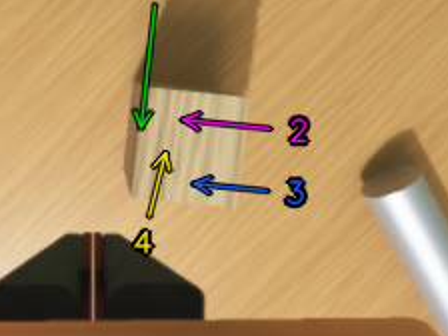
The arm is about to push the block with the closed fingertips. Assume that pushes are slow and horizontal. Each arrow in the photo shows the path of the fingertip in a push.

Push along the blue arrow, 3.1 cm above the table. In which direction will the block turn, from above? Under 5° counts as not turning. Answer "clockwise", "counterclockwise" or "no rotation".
clockwise
